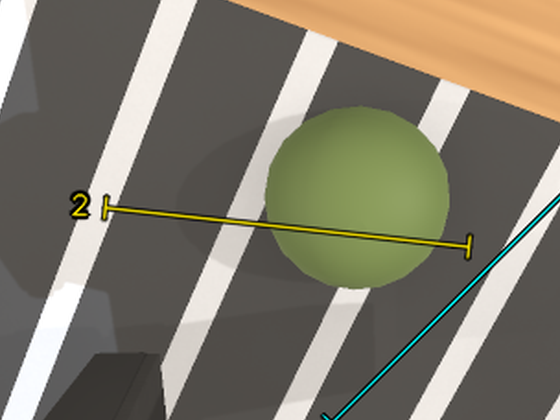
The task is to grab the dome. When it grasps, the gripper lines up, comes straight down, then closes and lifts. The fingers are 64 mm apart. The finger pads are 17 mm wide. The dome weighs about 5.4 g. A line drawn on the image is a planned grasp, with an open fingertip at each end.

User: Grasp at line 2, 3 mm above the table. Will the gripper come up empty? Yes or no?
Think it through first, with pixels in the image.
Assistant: Open fingertips: [105, 207] and [468, 246]
Way in: clear.
The fingers overlap it by 13 mm from their tips.
Width at the pads: 31 mm
Once gripped, the pads press on it about 15° from head-on.
Weight: about 5.4 g
Center of mass: [357, 208], 6 mm horizontally from the middle of where it's gripped
The pads can hold that.
Answer: No
